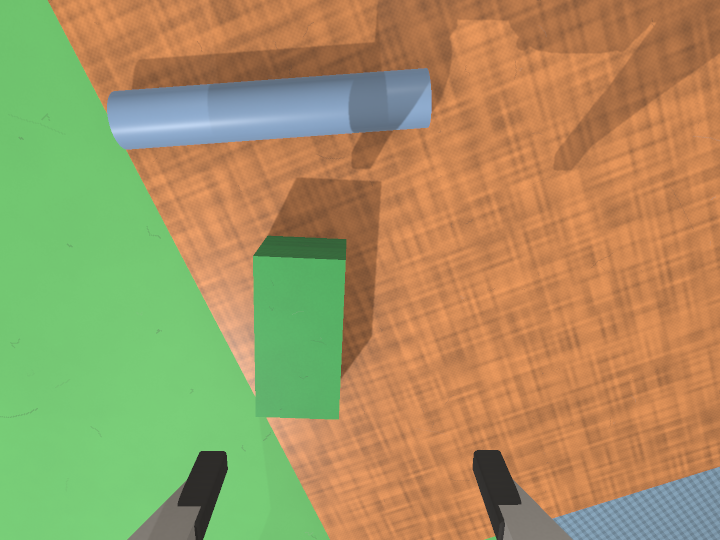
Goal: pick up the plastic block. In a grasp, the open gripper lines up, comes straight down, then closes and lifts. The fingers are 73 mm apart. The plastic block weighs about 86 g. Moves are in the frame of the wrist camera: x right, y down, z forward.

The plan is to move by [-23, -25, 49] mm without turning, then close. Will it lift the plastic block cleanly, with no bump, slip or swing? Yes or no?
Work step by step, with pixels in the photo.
Open fingertips: [203, 349] and [386, 350]
Their height above the table: 46 mm
Way in: clear.
Between the pads: nothing. They close 11 mm short of it.
Answer: No
